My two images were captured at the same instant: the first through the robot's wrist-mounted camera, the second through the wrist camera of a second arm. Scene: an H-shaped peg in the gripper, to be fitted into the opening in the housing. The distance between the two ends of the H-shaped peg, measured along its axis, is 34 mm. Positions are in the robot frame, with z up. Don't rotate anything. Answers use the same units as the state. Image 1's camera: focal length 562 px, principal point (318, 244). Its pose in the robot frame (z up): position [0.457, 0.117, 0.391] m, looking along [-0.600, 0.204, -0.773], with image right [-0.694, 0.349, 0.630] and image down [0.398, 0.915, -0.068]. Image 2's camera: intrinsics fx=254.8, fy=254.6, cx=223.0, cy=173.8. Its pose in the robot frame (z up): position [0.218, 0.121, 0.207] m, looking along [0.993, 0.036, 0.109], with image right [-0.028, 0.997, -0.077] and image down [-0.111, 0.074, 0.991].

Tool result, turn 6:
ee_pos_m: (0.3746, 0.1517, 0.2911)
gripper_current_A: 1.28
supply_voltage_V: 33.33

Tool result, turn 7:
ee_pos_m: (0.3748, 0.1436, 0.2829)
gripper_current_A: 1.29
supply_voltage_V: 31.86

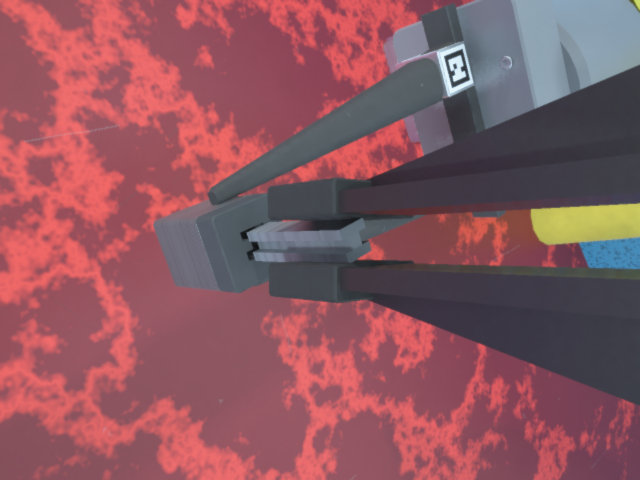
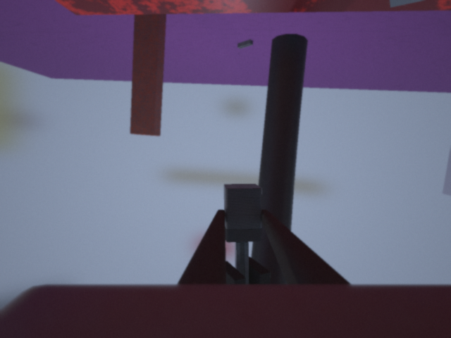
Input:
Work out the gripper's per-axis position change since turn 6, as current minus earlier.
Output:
(0.0002, -0.0081, -0.0082)

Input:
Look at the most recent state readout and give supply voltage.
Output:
31.86 V

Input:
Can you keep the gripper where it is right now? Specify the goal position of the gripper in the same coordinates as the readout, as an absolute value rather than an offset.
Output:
(0.3748, 0.1436, 0.2829)
